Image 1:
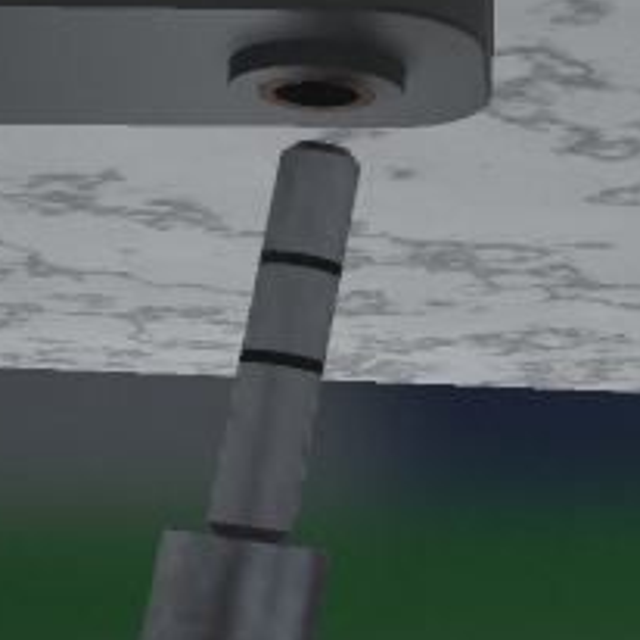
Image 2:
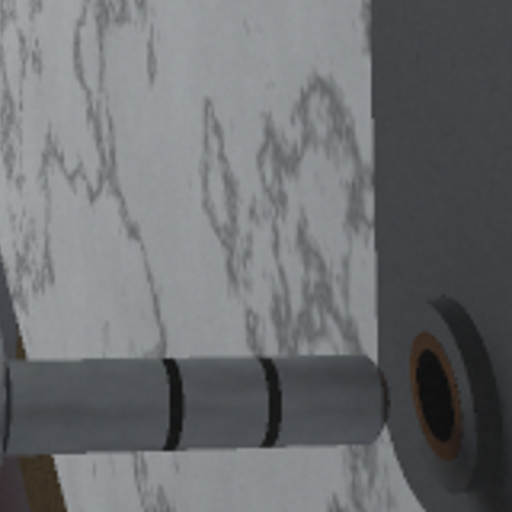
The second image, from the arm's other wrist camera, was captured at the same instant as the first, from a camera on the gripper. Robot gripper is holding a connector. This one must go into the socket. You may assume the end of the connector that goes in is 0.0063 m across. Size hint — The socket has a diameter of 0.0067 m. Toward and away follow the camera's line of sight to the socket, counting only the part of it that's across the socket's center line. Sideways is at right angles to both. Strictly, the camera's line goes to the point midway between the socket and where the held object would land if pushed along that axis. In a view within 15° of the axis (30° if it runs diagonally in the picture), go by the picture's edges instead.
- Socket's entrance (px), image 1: (316, 94)
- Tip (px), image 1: (323, 148)
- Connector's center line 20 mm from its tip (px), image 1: (274, 403)
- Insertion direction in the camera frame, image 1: [-0.01, -0.95, 0.30]
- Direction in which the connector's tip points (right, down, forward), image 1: [0.13, -0.95, 0.29]
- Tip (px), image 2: (378, 399)
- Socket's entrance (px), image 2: (435, 395)
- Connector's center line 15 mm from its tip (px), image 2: (190, 403)
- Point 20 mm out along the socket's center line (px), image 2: (183, 440)
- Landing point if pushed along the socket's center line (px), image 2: (425, 390)
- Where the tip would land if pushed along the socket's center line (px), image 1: (325, 101)
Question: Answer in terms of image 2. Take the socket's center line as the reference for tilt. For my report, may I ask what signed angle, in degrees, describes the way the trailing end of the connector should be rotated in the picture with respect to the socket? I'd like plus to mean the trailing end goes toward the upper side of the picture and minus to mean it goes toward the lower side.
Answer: -7.3°
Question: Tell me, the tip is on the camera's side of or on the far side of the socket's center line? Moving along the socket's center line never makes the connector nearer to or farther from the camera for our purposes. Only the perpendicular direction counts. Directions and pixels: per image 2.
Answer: Far side
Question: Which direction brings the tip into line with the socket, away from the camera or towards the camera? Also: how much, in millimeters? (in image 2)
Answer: 1.9 mm towards
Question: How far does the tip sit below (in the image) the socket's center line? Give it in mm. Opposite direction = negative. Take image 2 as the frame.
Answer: -0.5
